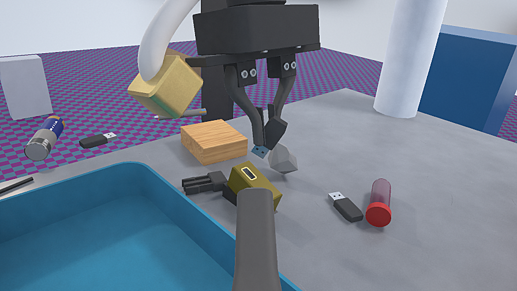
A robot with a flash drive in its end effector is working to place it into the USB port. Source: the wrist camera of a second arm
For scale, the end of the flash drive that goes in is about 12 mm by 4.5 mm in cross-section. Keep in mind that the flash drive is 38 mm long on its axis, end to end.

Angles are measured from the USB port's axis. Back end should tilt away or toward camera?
toward
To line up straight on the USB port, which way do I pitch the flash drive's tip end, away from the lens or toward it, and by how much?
Away from the lens, 4°
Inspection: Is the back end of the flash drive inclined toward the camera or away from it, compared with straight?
The back end is inclined 4° away from the camera.
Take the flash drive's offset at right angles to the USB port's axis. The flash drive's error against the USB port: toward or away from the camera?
Away
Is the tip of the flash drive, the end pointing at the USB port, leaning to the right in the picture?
No
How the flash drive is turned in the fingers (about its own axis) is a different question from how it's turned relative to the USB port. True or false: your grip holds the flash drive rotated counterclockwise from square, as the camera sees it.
True
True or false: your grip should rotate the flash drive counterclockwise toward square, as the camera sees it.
False
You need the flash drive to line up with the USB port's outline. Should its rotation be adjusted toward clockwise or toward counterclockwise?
It should be adjusted toward clockwise.
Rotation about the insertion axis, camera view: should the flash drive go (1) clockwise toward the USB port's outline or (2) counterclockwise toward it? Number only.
1
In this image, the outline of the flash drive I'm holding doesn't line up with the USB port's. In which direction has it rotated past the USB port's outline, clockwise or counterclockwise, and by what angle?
Counterclockwise, 31°.
